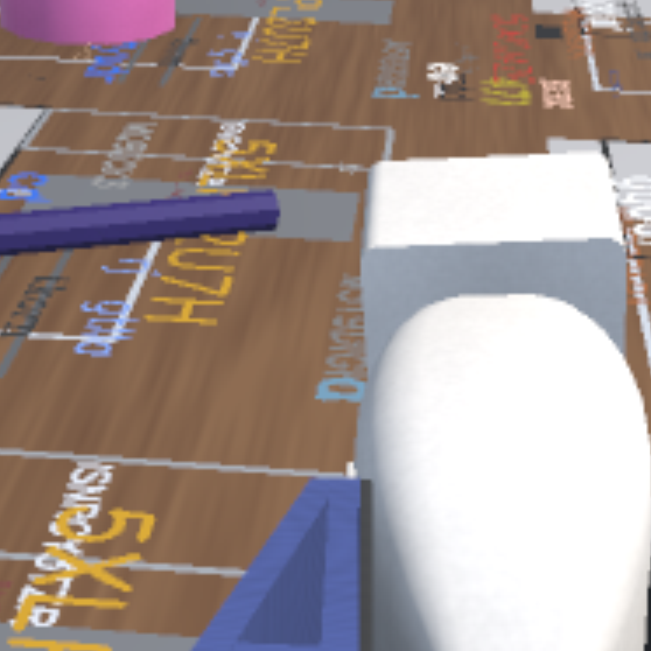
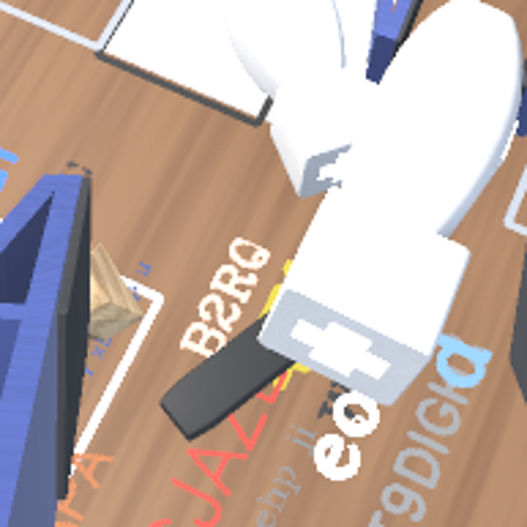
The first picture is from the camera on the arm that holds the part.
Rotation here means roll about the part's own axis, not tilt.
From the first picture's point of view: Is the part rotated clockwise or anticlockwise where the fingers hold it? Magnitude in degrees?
Anticlockwise, 6°
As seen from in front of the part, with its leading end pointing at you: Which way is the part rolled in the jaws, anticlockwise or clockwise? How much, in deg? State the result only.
Clockwise, 6°
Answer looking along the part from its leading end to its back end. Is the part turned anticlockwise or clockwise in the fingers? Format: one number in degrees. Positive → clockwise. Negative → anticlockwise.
6
